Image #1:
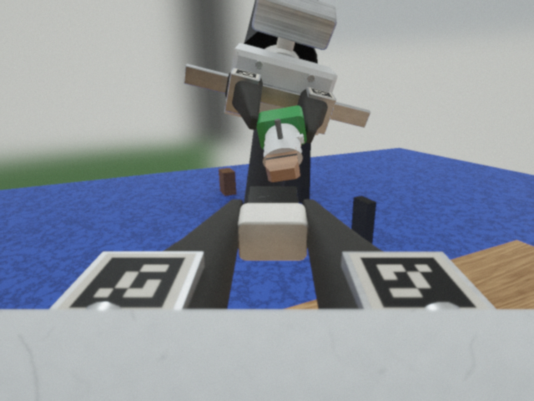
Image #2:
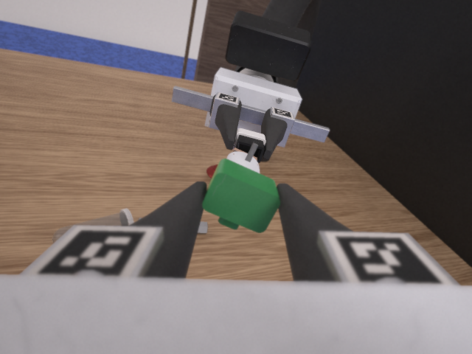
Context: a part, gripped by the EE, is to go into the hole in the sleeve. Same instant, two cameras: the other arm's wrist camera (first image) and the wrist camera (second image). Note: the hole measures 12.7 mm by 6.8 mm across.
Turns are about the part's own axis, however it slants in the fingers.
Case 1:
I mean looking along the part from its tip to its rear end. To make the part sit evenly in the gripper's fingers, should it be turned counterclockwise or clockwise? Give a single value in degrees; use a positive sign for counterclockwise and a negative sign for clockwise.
-24
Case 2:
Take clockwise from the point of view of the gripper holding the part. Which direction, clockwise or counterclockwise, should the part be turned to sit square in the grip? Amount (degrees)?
Counterclockwise, 24°
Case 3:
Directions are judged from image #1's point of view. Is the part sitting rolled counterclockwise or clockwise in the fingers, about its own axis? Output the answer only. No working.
Counterclockwise
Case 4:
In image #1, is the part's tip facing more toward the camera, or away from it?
Toward
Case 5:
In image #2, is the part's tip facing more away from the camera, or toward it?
Away
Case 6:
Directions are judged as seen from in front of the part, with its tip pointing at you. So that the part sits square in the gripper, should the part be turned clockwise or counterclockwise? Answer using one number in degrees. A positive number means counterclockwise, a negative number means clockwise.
-24
